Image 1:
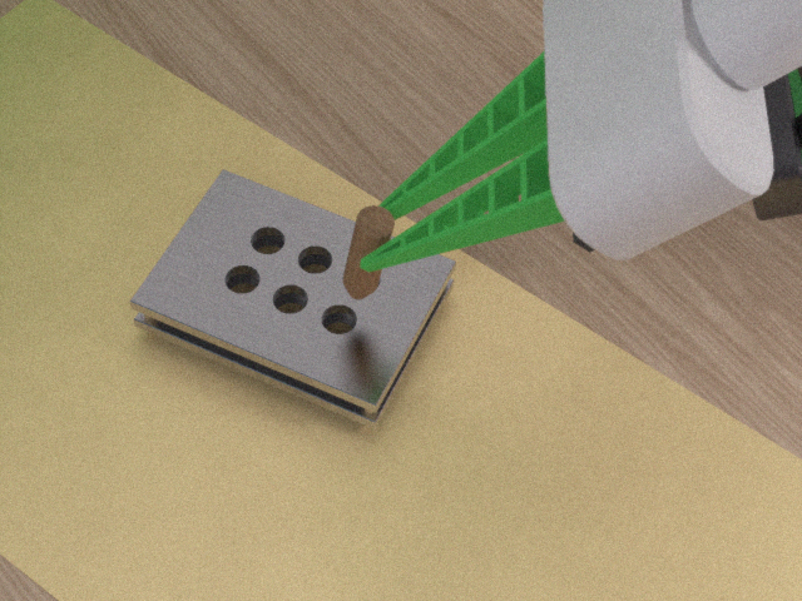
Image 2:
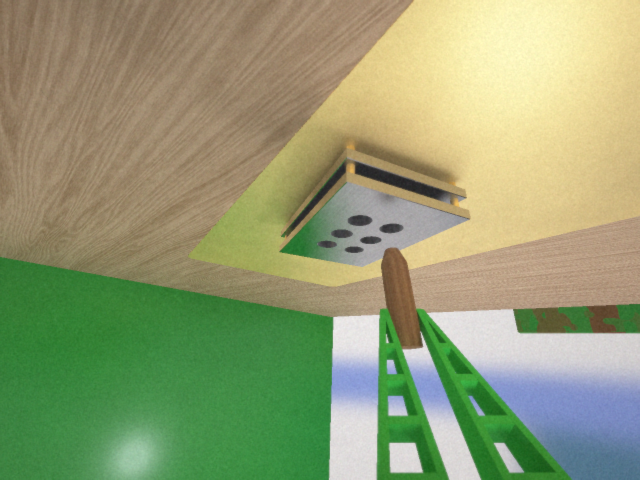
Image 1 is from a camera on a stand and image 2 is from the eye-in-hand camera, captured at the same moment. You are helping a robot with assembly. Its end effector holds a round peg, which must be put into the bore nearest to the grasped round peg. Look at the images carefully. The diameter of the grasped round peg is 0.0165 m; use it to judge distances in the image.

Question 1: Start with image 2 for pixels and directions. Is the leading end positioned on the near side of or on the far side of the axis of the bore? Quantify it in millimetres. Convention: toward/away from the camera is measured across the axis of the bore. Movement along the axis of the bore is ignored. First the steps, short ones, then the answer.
Image 2: leading end at (391, 250), bore at (391, 228)
Image 1: leading end at (357, 291), bore at (339, 319)
Let g be the gap along the axis, d the offset away from image 2's camera, and s the offset to the right in image 2
s ≈ -0.6 mm
In image 2 it looks 14.3 mm out along the axis: 0.91 g + 0.41 d = 14.3
In image 1 it looks 8.7 mm across the axis (right is positive): -0.98 d + 0.21 s = 8.7
Solving: g = 19.8 mm, d = -9.0 mm
Answer: 9.0 mm to the near side

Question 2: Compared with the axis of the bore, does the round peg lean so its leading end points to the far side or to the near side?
Far side

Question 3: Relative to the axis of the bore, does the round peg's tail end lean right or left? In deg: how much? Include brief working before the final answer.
Leading end at (391, 250)
50 mm back along its center line: (404, 329)
If it were straight, that would be at (395, 330)
The difference has a component of 8.6 px right
At about 1.8 px/mm, that's 8.6 / 1.8 = 4.8 mm
Its tail end leans asin(4.8 / 50) = 6° that way, so its leading end points left
Answer: 6 deg right

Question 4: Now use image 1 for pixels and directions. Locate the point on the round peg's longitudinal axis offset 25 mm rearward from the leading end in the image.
(364, 263)

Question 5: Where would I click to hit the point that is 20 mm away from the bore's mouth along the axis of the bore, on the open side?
(339, 295)

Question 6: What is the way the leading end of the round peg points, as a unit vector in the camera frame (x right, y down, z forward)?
[-0.15, 0.49, 0.86]

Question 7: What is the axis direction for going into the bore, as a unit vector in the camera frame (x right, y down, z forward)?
[-0.03, 0.56, 0.83]

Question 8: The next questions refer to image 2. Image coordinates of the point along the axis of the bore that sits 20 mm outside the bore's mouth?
(392, 255)

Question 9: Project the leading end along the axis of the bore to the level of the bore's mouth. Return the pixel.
(390, 223)

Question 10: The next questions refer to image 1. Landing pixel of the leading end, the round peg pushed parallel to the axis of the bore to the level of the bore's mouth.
(357, 315)
